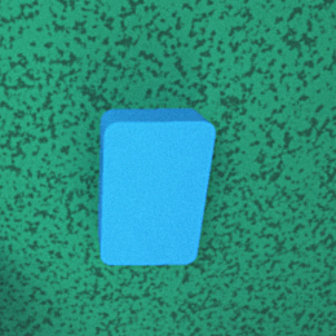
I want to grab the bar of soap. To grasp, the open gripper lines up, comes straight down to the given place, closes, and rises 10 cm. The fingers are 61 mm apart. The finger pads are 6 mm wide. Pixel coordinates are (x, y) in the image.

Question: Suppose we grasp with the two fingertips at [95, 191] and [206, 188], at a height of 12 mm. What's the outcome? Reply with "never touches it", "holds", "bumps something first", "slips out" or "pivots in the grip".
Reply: holds
